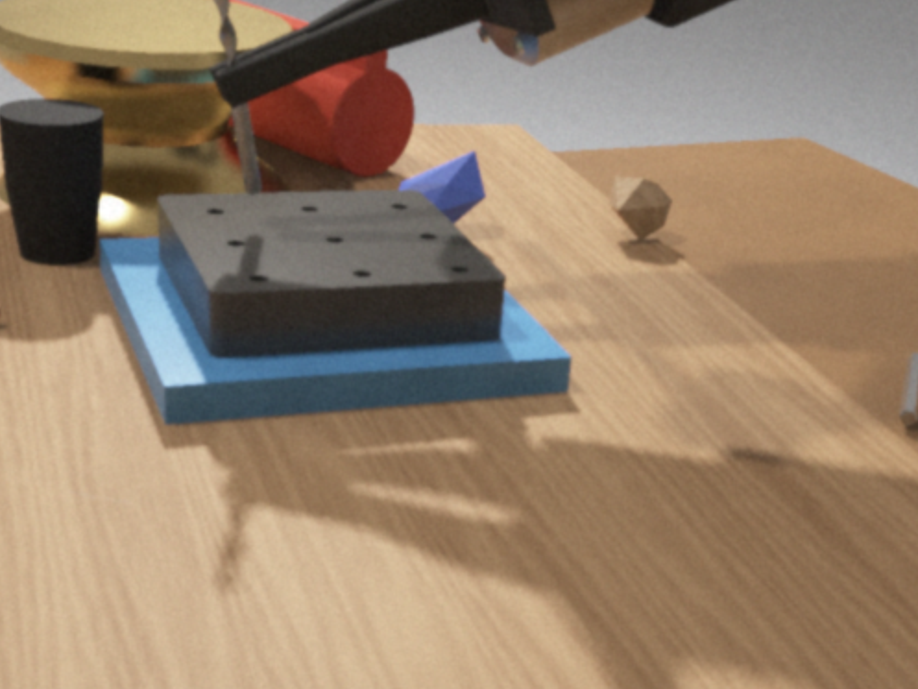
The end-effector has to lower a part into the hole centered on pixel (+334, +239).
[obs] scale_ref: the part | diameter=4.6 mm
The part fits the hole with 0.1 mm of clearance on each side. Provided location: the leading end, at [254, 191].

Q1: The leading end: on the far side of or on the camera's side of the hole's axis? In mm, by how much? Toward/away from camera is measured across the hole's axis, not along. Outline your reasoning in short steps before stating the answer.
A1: Leading end at [254, 191], hole at [334, 239]
Gap along the axis ≈ 9.2 mm
Pushed straight in, it lands at [253, 223]
Its miss has a component of 12.9 px away from the camera
Scale that way ≈ 1.15 px/mm
Offset = 12.9 / 1.15 = 11.2 mm
Answer: far side, 11.2 mm
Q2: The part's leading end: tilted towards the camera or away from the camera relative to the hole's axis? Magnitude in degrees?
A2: away, 11 deg
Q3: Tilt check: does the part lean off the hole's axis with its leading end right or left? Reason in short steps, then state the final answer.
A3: Leading end at [254, 191]
50 mm back along its center line: [224, 19]
If it were straight, that would be at [255, 9]
The difference has a component of 29.4 px left
At about 3.92 px/mm, that's 29.4 / 3.92 = 7.5 mm
Its upper end leans asin(7.5 / 50) = 9° that way, so its leading end points right
Answer: right
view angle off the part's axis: 62 deg
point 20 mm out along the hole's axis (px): [336, 170]
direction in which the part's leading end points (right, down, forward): [0.01, 0.79, 0.62]
